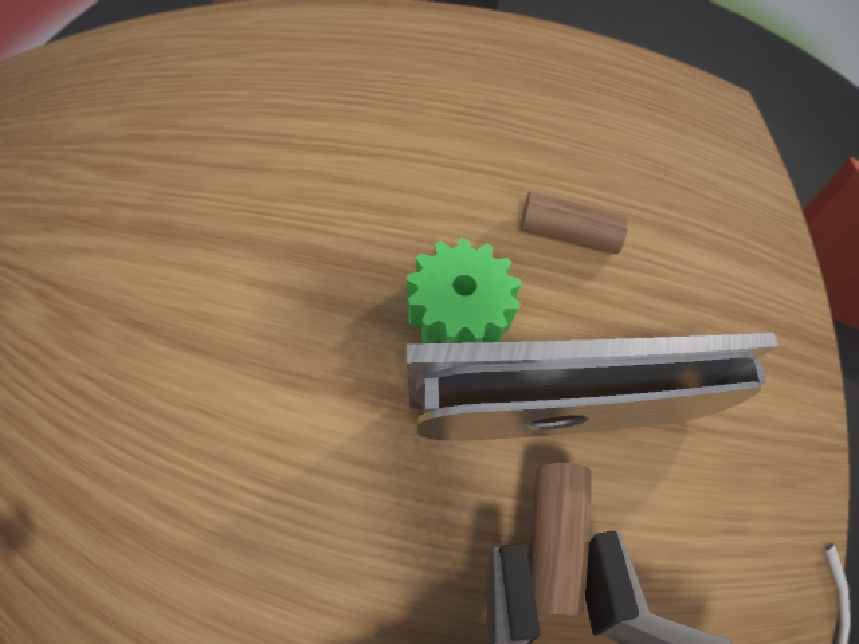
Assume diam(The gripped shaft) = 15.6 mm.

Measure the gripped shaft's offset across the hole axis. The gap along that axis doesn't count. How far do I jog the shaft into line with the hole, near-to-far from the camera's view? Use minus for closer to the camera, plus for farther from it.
-6.7 mm
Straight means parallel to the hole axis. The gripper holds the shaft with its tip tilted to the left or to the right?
The tip is tilted to the right.
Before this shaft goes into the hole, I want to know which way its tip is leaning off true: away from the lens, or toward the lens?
Away from the lens
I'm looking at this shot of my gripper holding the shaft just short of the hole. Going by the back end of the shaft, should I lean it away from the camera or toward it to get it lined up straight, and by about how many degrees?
Away from the camera, 15°
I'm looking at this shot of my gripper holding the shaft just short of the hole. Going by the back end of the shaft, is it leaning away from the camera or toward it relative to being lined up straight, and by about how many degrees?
Toward the camera, 15°
